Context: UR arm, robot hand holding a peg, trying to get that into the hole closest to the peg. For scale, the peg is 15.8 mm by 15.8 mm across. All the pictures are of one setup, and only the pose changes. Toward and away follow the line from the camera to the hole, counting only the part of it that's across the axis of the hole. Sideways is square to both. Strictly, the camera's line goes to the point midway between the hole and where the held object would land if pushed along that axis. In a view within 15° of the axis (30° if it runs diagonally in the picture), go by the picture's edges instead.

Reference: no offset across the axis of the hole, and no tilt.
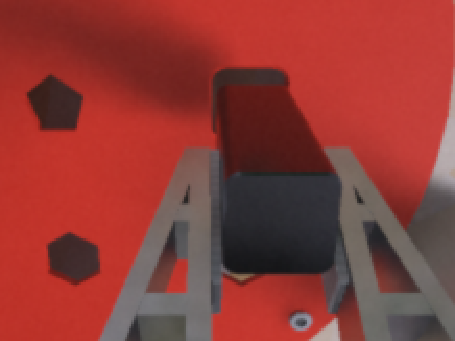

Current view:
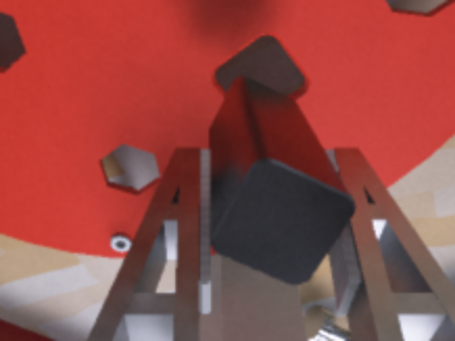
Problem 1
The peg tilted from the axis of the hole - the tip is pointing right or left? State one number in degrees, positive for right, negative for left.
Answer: -3

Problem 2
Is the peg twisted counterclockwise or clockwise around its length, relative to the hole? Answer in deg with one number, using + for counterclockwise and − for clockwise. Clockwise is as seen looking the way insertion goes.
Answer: 26

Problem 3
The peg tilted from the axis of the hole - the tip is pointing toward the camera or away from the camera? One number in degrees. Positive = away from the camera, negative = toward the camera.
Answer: 14

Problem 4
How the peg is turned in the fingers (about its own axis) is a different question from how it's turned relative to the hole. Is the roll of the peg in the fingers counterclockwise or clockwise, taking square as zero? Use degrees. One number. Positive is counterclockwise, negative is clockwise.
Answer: -26

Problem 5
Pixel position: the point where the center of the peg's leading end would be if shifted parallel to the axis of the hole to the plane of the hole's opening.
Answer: [249, 89]

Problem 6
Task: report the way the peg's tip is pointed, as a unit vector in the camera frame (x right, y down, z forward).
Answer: [0.00, -0.43, 0.90]

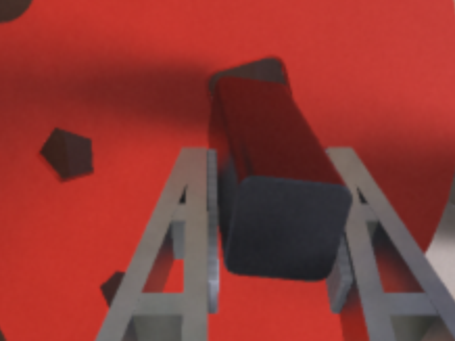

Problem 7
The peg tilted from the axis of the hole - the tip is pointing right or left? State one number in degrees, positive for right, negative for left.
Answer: -2

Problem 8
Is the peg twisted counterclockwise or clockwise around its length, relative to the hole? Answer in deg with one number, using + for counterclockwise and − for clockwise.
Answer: -25

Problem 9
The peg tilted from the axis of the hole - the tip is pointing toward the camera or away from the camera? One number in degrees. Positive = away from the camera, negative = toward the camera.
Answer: -3

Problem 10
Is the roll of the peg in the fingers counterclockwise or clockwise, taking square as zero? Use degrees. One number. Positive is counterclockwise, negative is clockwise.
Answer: -8

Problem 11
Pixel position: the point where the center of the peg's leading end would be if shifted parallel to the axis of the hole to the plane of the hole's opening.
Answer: [244, 104]

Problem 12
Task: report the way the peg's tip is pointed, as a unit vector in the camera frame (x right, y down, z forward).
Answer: [-0.04, -0.47, 0.88]

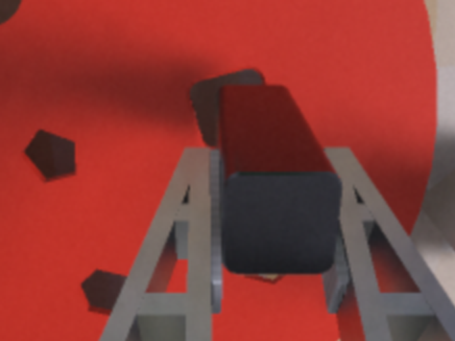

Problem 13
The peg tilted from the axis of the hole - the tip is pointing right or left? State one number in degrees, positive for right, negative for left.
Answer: -1

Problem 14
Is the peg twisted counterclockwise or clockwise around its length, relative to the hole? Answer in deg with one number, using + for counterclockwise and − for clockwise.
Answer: -15

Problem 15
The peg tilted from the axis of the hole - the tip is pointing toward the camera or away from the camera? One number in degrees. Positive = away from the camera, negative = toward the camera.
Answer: 1

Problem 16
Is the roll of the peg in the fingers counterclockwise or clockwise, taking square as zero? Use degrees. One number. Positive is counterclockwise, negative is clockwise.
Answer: 0

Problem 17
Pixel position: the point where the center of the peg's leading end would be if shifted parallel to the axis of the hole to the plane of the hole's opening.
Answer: [249, 105]

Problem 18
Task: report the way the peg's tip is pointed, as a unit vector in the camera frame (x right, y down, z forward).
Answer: [0.00, -0.43, 0.90]

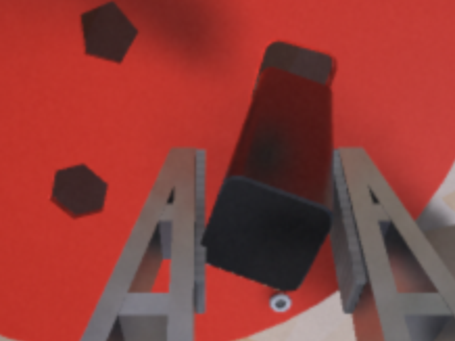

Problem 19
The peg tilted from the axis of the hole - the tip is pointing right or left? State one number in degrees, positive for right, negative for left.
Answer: 12

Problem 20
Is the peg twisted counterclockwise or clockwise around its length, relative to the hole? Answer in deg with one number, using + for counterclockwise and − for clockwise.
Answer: -2

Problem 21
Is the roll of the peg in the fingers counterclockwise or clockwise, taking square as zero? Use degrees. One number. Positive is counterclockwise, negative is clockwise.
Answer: -16

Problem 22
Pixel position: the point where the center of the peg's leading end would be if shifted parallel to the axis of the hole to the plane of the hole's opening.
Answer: [276, 88]

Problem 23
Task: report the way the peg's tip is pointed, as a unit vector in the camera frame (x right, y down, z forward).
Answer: [0.19, -0.50, 0.84]

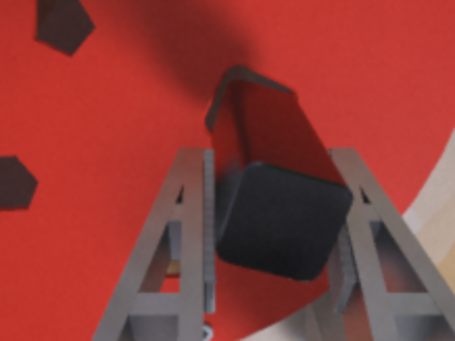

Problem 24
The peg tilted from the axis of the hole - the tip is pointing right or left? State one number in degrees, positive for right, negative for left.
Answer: 0

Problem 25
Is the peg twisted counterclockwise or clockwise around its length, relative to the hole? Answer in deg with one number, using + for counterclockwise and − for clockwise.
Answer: 9

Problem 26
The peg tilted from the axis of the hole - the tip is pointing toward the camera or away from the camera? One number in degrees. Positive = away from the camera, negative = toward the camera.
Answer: 0

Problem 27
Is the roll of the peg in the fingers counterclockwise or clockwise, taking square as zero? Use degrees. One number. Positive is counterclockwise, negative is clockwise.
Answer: -16

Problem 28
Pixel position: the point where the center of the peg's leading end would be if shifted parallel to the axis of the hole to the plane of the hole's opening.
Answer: [250, 109]

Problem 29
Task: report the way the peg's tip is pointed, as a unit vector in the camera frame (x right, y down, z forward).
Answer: [0.00, -0.43, 0.90]

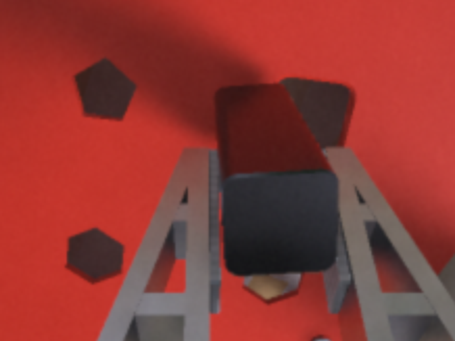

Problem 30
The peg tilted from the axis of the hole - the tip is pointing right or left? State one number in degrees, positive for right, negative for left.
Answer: 0

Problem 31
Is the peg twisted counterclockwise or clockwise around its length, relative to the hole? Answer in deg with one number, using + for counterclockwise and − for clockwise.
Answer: 12

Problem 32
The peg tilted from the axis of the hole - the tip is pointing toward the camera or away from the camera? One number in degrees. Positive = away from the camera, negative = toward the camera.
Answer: 0

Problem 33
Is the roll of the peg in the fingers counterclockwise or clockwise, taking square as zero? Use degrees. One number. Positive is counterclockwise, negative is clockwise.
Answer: 4

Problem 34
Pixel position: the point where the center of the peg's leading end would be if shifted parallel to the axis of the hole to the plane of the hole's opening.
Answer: [250, 115]

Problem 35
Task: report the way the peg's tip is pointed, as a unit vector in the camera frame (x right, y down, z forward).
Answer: [0.00, -0.43, 0.90]

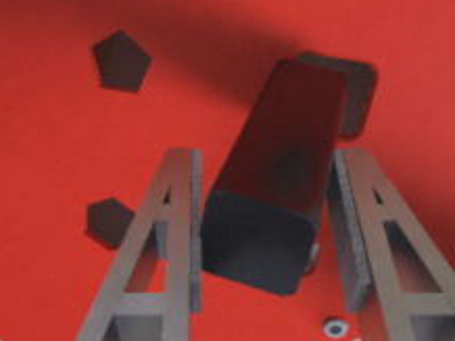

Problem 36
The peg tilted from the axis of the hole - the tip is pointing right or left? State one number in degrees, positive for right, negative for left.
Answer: 11

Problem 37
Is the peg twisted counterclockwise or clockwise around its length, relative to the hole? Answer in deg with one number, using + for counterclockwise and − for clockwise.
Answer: -2

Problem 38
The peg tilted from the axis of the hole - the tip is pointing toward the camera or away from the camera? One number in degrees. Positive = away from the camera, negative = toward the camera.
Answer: -4

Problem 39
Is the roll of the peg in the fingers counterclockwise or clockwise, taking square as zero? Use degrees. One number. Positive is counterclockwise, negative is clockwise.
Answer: -8

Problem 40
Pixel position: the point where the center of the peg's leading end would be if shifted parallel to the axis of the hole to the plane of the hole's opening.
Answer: [304, 94]

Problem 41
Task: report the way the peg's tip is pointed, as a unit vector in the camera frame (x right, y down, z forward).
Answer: [0.29, -0.56, 0.77]
